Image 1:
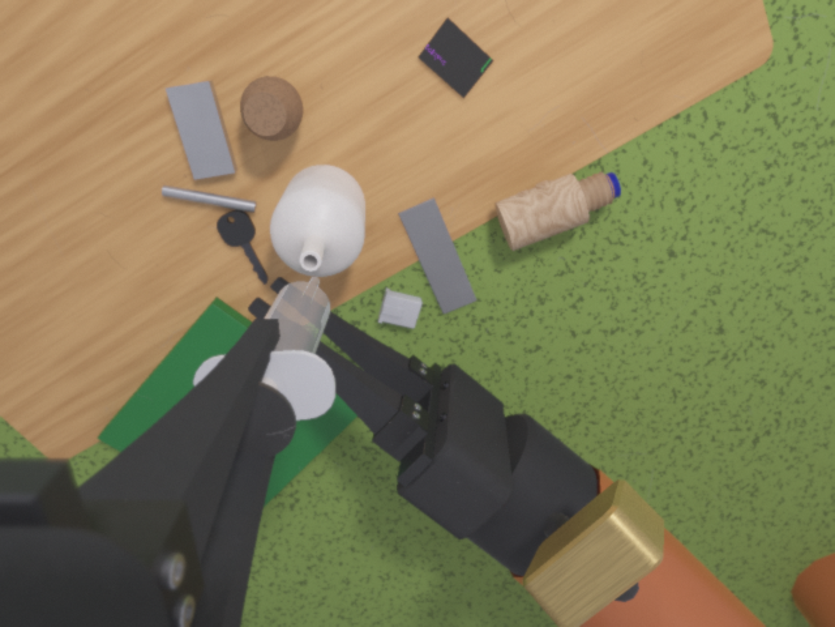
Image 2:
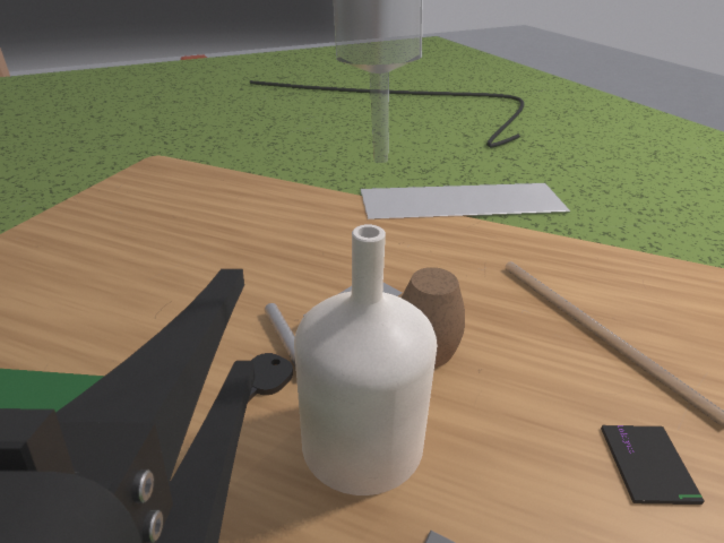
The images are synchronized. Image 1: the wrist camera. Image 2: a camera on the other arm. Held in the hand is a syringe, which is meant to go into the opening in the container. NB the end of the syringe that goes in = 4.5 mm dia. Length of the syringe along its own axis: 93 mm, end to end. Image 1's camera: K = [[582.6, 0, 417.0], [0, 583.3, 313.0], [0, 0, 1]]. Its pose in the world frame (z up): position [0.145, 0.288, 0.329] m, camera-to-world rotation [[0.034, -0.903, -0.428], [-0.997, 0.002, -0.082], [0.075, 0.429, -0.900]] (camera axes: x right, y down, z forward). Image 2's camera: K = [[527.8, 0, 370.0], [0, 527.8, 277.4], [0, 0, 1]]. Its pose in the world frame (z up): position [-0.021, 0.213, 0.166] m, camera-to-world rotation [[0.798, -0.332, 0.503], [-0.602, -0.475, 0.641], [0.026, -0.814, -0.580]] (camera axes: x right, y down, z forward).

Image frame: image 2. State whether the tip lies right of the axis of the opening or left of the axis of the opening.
Right

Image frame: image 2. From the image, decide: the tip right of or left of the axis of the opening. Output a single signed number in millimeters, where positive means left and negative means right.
-3

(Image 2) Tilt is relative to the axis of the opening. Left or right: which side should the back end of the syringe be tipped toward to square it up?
Right

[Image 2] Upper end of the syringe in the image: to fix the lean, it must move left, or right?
right

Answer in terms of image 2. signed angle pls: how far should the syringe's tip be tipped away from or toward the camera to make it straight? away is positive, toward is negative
+4°

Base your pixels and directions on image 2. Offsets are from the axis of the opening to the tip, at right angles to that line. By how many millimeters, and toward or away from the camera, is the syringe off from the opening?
3 mm toward the camera.
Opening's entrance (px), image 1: [310, 261]
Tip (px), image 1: [315, 281]
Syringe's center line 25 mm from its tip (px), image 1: [302, 307]
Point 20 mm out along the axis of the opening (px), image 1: [305, 279]
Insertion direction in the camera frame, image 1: [-0.07, -0.43, 0.90]
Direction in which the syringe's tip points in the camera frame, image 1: [0.02, -0.43, 0.90]
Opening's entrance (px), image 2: [368, 232]
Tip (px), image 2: [380, 160]
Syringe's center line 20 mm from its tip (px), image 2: [379, 76]
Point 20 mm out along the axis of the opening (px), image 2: [370, 164]
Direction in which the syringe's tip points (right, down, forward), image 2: [0.03, 0.86, 0.52]
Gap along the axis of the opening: 22 mm
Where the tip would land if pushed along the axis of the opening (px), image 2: [377, 238]
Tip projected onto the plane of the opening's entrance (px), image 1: [319, 261]
